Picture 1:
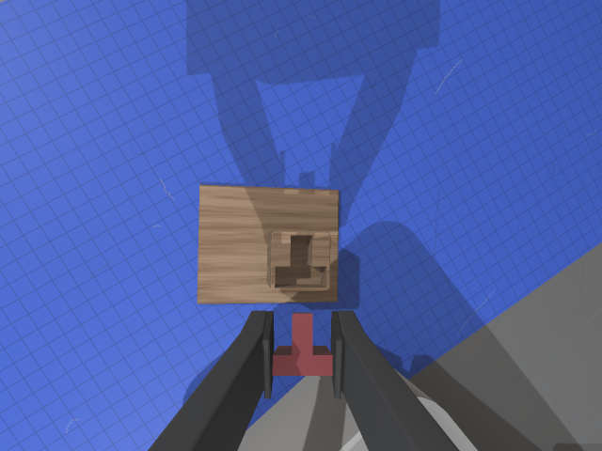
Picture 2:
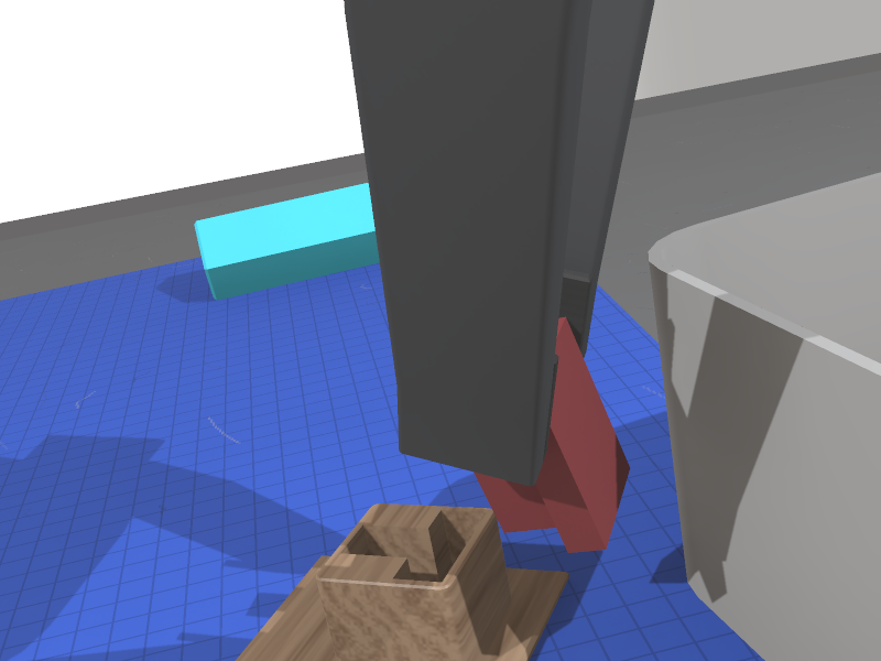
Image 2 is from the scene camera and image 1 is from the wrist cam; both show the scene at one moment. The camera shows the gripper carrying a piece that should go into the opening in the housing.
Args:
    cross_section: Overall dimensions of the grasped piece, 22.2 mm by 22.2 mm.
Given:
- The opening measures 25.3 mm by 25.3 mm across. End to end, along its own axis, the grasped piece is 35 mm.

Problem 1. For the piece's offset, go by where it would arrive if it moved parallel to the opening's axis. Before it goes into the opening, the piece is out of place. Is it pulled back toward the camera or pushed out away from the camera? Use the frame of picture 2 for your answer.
Pulled back
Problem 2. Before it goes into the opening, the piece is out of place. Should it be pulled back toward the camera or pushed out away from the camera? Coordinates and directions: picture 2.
Pushed out
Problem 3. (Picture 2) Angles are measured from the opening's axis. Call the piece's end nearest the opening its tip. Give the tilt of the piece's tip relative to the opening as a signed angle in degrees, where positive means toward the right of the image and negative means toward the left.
+14°
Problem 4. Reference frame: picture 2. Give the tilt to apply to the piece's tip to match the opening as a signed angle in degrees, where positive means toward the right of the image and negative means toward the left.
-14°
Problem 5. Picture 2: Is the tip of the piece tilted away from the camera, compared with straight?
Yes
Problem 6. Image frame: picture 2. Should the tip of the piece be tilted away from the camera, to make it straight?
No
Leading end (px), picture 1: (302, 336)
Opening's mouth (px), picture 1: (301, 261)
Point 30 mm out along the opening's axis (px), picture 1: (314, 266)
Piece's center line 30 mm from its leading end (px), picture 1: (302, 343)
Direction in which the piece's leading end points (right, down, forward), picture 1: [0.00, 0.20, 0.98]
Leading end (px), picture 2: (562, 513)
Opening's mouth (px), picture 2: (407, 542)
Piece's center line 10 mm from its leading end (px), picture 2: (543, 472)
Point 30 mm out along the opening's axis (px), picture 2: (378, 407)
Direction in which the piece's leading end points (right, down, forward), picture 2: [0.40, 0.82, 0.42]
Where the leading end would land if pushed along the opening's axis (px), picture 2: (569, 553)
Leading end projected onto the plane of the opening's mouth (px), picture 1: (298, 332)
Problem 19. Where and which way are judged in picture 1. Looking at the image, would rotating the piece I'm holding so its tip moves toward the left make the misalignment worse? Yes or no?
No
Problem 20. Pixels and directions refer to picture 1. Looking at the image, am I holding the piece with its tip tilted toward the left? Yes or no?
No
